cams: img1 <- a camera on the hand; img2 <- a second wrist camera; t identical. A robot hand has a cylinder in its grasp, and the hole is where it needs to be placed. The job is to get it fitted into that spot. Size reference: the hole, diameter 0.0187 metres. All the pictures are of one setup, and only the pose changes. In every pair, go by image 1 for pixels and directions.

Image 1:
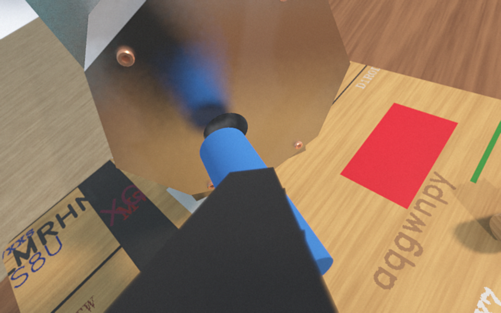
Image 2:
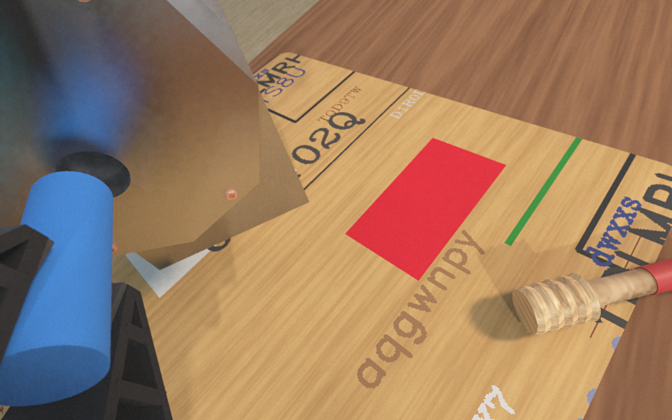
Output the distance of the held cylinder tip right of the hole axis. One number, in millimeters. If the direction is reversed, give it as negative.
-4

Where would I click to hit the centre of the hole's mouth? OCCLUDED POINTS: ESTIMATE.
(226, 132)

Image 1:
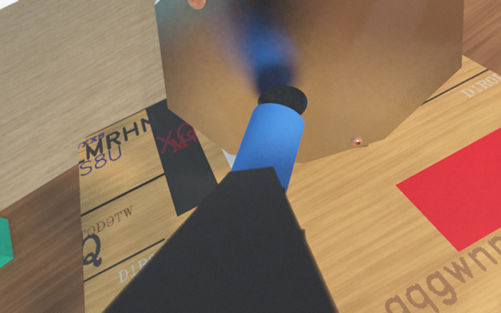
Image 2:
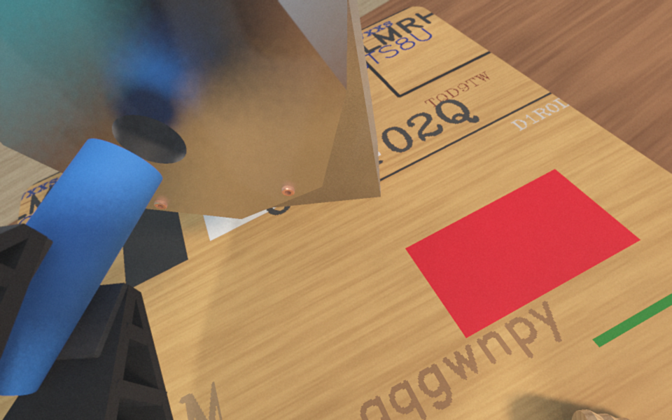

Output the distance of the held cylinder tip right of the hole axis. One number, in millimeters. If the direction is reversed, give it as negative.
-2

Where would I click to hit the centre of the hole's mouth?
(281, 105)
